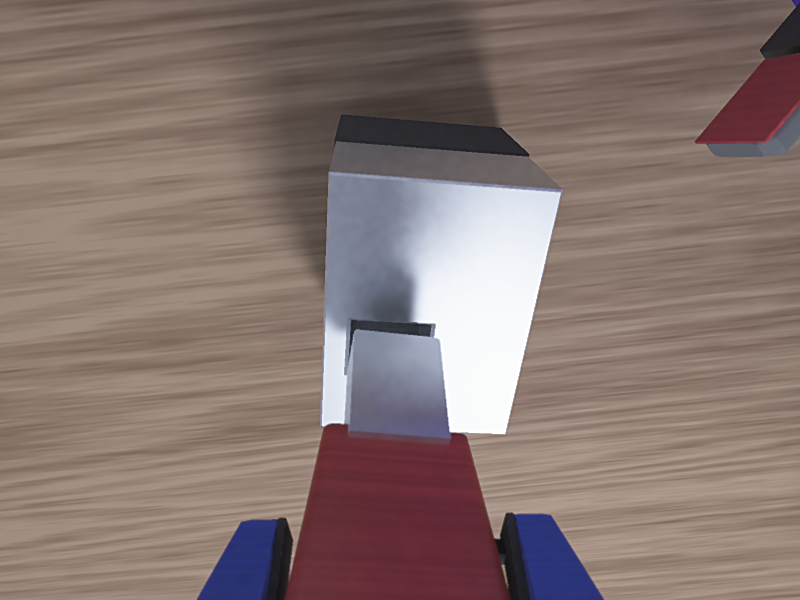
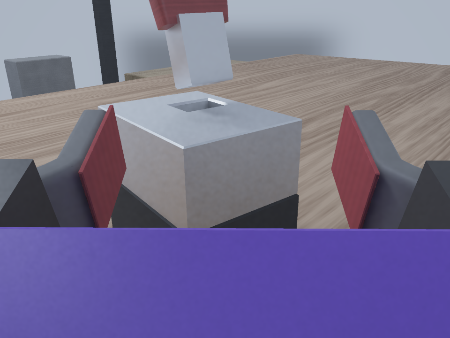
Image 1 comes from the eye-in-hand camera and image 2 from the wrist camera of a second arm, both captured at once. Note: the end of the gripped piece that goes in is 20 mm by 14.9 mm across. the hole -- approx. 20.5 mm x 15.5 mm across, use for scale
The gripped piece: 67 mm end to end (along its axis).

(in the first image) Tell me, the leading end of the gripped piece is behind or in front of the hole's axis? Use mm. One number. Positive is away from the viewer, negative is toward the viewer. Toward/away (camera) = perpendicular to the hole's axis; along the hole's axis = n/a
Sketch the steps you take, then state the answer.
The first image: tip at (392, 353), hole at (389, 350)
The second image: tip at (204, 84), hole at (198, 104)
Let g be the gap along the axis, d the offset away from the first image's camera, and s the offset to the right in the first image
s ≈ 0.7 mm
In the first image it looks 0.9 mm out along the axis: 0.55 g + 0.83 d = 0.9
In the second image it looks 8.2 mm out along the axis: 0.97 g + 0.17 d - 0.15 s = 8.2
Solving: g = 9.5 mm, d = -5.2 mm
Final answer: -5.2
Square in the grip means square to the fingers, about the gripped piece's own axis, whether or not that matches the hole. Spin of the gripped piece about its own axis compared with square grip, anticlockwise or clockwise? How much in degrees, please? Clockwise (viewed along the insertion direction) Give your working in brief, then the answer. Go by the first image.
Across its tip, its midline runs from (352, 349) to (431, 357)
Square in the fingers, that would run from (352, 354) to (432, 352)
So it's rolled about 10° clockwise
Final answer: 10° clockwise
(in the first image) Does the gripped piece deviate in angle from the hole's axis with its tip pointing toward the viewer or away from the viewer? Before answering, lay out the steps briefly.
If it were straight, the gripped piece would be seen about 34° from end-on
It's seen about 49° from end-on
Its rear end leans 49 - 34 = 15° away from the viewer, so its tip points toward the viewer
Final answer: toward
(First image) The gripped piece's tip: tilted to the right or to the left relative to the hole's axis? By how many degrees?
2° right
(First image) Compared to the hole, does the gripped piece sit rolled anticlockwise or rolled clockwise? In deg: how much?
4° clockwise
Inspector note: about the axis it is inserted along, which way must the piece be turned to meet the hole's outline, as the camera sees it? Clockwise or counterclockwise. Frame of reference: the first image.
counterclockwise
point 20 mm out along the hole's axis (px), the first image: (391, 399)
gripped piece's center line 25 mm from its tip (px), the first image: (394, 446)
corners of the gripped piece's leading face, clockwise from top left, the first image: (356, 329), (437, 337), (425, 376), (349, 368)
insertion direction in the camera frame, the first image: [-0.04, -0.46, 0.89]
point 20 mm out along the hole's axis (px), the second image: (197, 57)
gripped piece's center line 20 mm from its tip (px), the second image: (195, 35)
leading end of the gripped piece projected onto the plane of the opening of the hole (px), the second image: (205, 106)
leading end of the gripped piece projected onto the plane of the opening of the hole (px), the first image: (391, 333)
